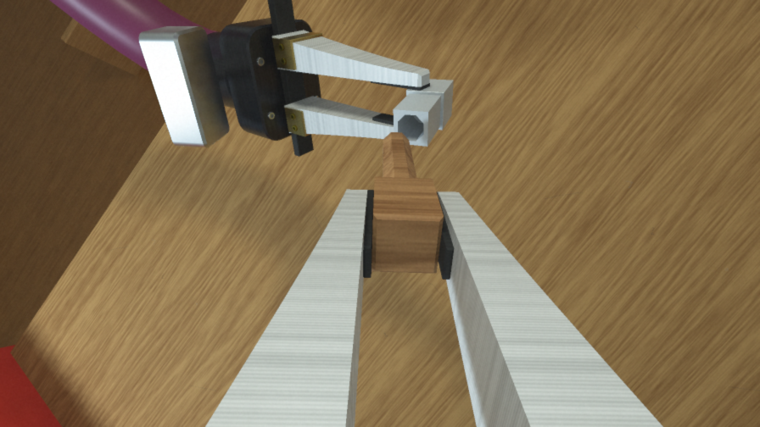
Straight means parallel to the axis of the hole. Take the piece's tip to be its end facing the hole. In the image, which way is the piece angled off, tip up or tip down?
Tip down
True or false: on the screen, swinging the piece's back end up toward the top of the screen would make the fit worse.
True
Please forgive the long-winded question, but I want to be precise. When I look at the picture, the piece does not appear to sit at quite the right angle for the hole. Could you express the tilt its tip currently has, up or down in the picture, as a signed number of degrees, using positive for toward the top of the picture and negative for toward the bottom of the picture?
-6°
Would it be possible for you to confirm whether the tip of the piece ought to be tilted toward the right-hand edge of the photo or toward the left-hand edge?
It ought to be tilted toward the right-hand edge.
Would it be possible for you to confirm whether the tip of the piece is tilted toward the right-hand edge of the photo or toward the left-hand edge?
It is tilted toward the left-hand edge.
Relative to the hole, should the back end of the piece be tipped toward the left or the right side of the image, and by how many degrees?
Toward the left side, 20 degrees
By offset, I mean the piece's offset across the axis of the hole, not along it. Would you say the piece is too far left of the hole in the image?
Yes
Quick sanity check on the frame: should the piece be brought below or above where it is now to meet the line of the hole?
Above
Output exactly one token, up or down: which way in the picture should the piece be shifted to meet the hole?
up
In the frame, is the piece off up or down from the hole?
down
